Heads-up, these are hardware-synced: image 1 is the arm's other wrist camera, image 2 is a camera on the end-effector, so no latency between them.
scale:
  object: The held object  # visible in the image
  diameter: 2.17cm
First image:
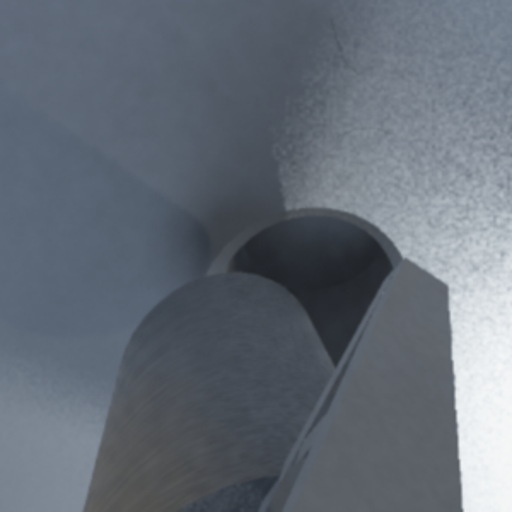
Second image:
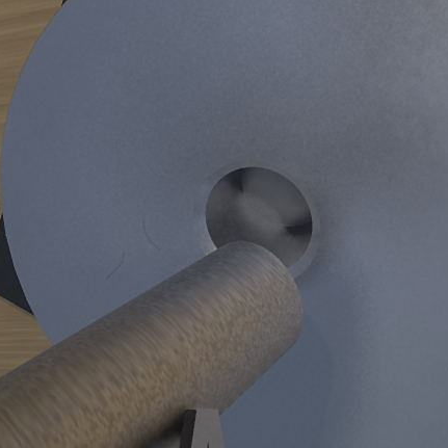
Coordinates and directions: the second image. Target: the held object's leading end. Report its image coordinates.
x=252, y=297

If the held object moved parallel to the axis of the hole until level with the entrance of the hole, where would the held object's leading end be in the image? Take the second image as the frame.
x=272, y=262

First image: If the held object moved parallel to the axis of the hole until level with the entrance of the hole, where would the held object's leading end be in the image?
x=236, y=307

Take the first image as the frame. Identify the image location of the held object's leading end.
x=220, y=370

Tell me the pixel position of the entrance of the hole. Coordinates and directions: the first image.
x=307, y=306

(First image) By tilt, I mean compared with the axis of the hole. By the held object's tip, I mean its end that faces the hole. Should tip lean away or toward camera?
toward

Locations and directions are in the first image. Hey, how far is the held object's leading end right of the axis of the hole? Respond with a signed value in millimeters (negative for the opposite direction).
-8.8

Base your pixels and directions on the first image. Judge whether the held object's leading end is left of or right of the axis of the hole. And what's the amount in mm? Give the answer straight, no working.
Left, 8.8 mm

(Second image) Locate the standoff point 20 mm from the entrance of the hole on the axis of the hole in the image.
x=222, y=268

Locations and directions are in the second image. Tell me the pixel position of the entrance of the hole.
x=254, y=224

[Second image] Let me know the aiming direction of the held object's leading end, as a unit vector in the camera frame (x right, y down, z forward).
[0.56, -0.13, 0.81]

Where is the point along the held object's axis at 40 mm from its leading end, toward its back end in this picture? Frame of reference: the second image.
x=75, y=431

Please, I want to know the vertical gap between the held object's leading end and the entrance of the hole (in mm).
14.3 mm

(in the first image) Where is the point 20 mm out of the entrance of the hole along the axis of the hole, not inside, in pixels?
x=296, y=396

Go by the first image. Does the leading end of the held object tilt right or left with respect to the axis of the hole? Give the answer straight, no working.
Left
